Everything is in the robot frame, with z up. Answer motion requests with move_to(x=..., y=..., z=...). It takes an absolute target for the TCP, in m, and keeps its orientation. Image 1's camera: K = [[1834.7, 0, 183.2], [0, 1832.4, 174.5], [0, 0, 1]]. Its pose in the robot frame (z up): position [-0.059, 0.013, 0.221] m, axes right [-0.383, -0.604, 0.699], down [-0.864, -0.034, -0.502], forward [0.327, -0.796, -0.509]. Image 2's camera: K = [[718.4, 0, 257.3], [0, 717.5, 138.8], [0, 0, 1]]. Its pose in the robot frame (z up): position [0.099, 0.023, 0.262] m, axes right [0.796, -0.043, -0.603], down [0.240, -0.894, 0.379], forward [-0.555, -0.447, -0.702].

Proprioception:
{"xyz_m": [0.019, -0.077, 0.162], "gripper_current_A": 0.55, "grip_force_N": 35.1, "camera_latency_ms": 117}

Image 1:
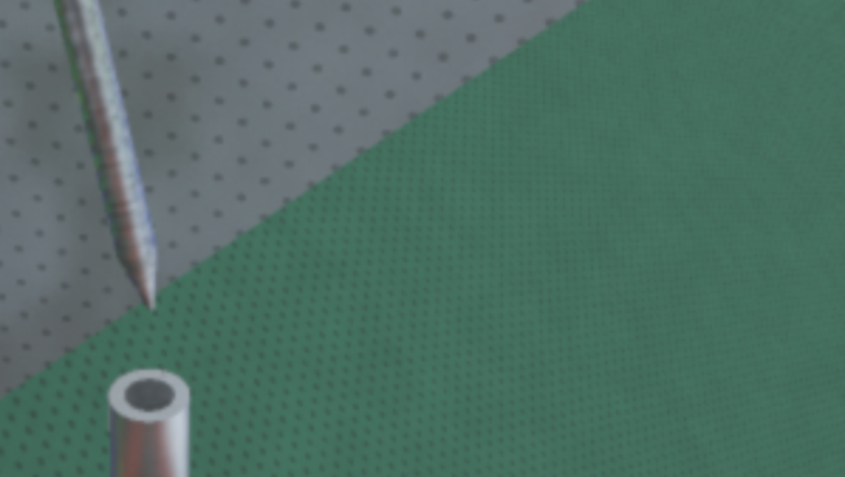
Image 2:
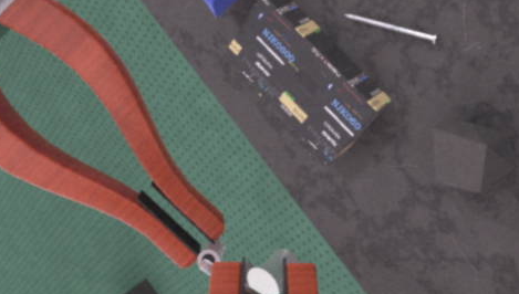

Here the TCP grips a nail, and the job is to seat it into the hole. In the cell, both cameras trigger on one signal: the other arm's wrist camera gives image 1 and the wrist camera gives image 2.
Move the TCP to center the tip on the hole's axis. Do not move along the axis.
move_to(x=0.020, y=-0.078, z=0.162)
